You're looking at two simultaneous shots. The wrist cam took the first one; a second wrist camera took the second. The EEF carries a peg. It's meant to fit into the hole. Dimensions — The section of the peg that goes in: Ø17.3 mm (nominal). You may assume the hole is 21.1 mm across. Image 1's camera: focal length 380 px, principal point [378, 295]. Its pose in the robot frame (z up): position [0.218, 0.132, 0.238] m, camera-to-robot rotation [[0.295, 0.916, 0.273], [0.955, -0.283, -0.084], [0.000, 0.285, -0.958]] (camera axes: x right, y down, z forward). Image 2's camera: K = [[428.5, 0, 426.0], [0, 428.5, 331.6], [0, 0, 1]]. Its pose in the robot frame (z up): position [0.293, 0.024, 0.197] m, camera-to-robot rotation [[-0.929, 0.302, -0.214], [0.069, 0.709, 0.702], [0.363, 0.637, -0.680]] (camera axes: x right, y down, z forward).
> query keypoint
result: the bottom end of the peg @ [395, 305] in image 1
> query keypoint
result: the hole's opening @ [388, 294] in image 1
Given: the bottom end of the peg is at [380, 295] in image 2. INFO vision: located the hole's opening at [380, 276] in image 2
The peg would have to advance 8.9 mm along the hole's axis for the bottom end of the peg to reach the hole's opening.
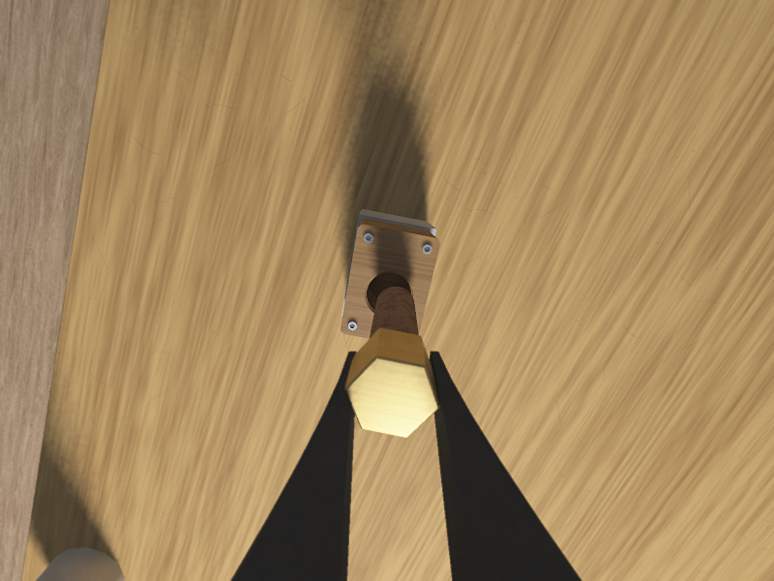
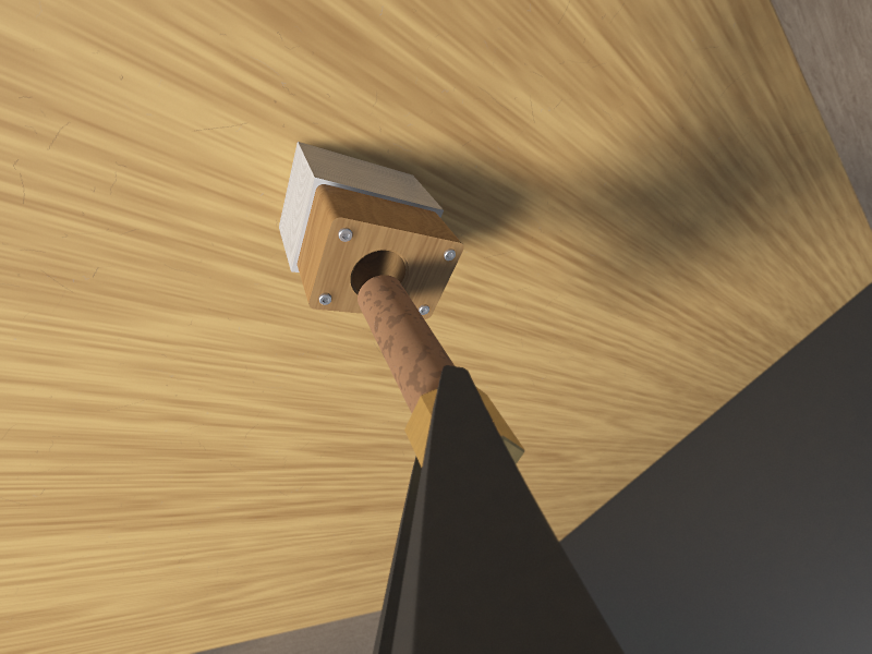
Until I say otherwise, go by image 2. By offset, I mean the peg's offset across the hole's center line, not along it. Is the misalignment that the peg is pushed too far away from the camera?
Yes
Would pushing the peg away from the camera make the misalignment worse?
Yes
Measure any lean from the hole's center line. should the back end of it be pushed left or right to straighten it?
left
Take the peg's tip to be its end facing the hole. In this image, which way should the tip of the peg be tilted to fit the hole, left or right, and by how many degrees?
Right, 2 degrees
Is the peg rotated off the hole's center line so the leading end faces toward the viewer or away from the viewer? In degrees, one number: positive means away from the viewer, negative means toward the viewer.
2
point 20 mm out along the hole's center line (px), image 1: [390, 308]
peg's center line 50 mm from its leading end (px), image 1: [393, 351]
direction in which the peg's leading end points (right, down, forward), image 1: [0.05, -0.28, 0.96]
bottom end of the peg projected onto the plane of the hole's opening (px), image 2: [373, 282]
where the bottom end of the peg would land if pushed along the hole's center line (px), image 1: [394, 299]
